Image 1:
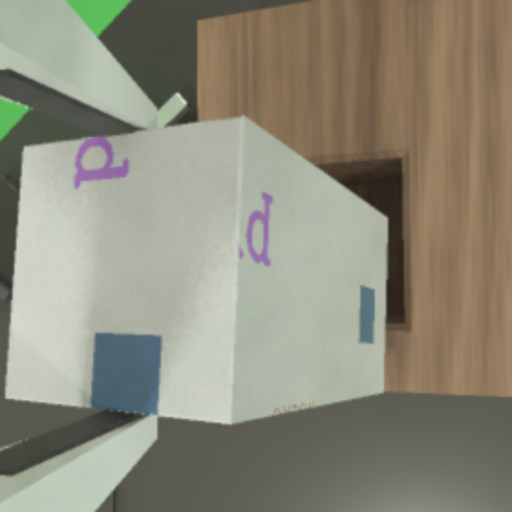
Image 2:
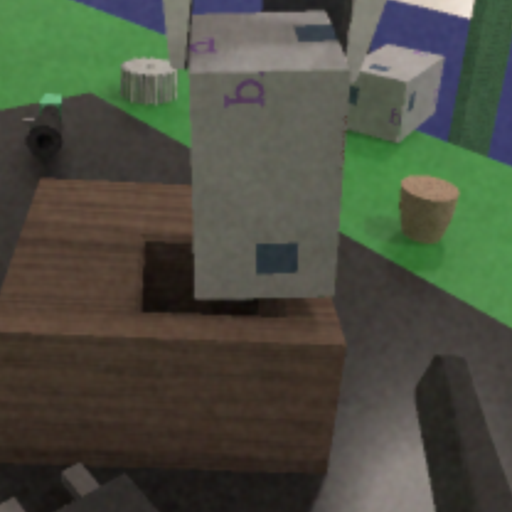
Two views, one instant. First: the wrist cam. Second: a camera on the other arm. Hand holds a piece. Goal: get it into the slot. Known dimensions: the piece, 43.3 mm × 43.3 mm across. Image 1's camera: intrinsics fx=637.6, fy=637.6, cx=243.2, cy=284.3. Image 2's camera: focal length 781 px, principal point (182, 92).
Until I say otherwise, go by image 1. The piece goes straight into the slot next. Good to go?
Not yet. Swing the piece's tail end 7 degrees right and 5 degrees down in the image, pivoting on its tip. Move the piece 2.0 mm right and 16.5 mm up in the image. Then push it straight in.
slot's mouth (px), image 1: (320, 242)
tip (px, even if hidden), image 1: (305, 303)
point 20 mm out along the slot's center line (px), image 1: (301, 237)
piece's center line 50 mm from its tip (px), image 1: (208, 285)
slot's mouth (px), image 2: (208, 272)
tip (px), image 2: (258, 255)
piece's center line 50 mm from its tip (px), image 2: (261, 125)
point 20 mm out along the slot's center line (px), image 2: (212, 220)
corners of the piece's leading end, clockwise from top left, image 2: (195, 219), (313, 216), (332, 297), (196, 299)
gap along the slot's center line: 8.9 mm
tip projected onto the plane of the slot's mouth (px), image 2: (256, 277)
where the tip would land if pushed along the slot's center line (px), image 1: (313, 302)
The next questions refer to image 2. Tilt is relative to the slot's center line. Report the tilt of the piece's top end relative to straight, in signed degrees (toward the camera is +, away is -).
+8°
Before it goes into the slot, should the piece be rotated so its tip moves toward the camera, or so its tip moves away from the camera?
It should be rotated so its tip moves toward the camera.
